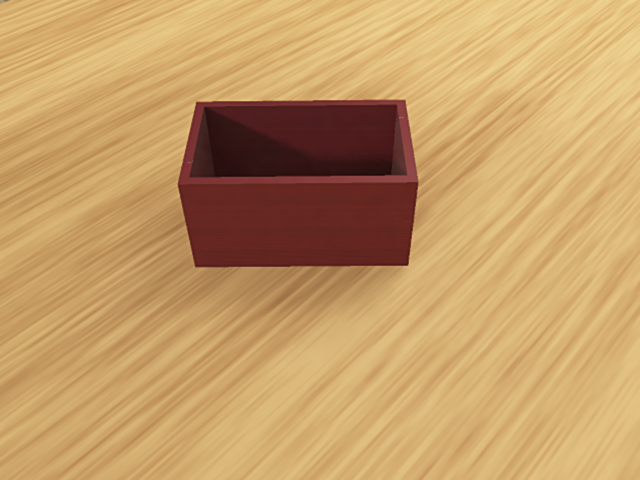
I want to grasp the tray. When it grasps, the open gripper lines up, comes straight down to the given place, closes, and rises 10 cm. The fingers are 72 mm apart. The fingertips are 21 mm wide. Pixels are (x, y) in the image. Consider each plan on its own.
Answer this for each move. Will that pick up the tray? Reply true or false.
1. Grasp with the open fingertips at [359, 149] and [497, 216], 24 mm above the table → false
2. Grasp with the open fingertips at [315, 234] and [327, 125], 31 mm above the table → true
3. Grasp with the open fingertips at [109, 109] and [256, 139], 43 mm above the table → true
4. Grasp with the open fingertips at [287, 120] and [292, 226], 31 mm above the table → true
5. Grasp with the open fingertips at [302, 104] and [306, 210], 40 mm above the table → true
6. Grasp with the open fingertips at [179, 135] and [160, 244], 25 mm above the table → false
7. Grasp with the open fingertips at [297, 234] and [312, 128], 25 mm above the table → true
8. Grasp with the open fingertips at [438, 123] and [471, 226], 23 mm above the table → false
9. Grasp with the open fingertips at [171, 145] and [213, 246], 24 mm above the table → false
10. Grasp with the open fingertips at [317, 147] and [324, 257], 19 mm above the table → true
